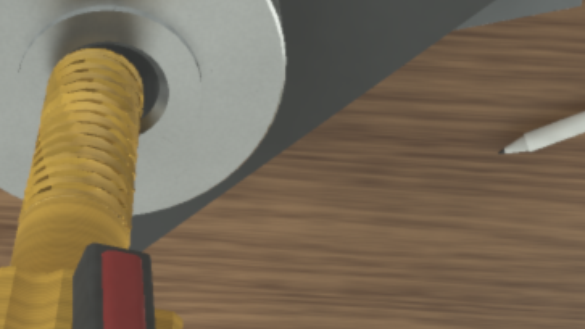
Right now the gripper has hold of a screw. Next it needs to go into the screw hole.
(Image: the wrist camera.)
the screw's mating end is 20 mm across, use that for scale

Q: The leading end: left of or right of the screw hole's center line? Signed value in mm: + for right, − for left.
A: -2.7
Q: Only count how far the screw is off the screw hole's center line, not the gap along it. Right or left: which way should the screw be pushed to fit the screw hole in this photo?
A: It should be pushed to the right.
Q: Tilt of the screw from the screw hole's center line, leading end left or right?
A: Right
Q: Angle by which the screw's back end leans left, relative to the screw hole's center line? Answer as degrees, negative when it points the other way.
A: 2
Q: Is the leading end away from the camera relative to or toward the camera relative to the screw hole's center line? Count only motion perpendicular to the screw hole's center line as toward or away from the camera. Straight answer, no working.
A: Toward
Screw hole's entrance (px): [108, 94]
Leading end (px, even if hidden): [96, 88]
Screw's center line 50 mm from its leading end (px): [68, 268]
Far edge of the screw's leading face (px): [93, 123]
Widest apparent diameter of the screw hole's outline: 100 px
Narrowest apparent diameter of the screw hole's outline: 83 px
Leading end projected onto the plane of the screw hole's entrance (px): [96, 84]
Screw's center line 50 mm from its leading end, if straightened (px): [77, 271]
